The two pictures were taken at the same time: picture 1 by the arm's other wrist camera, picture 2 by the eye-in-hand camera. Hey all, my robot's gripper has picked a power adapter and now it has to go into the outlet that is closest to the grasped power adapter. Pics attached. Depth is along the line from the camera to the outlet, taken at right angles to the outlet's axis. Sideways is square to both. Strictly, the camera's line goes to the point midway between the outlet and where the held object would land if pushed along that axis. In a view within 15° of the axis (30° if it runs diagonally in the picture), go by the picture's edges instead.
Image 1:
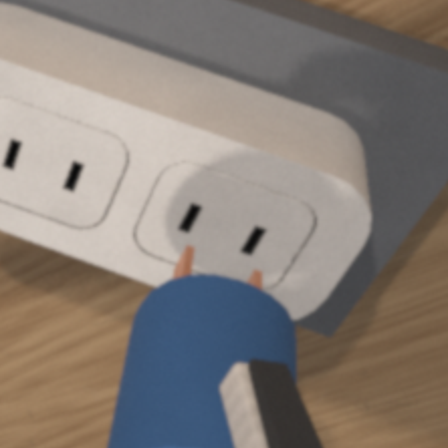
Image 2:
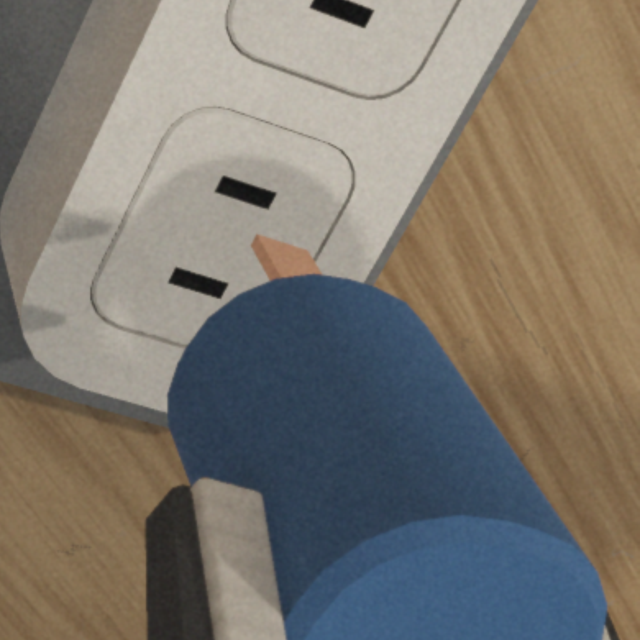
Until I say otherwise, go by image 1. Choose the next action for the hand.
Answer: It's lined up and straight, so slide it straight in.
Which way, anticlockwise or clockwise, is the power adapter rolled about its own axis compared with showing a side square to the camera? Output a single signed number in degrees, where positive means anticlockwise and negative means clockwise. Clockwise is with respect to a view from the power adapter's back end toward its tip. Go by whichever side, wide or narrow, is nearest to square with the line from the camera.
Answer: -18.3
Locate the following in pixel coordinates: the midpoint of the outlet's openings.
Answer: [221, 229]
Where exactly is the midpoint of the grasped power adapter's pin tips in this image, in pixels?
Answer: [217, 269]
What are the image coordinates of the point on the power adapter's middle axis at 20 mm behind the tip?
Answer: [210, 345]
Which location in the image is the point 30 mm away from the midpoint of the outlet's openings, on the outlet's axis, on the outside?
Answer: [210, 336]
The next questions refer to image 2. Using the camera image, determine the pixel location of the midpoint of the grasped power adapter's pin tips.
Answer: [251, 294]
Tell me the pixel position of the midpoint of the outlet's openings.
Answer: [221, 238]
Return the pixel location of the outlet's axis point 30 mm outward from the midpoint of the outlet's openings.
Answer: [297, 386]
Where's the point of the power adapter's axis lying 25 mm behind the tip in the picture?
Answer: [323, 431]
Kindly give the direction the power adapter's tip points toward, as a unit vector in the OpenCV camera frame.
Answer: [-0.12, -0.44, 0.89]
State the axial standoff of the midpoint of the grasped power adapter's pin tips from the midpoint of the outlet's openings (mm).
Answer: 12.4 mm
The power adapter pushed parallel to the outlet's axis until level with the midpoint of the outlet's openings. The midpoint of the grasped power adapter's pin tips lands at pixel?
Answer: [223, 239]
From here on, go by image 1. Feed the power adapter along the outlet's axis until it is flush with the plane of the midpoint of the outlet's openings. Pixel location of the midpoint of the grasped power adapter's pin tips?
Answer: [221, 228]
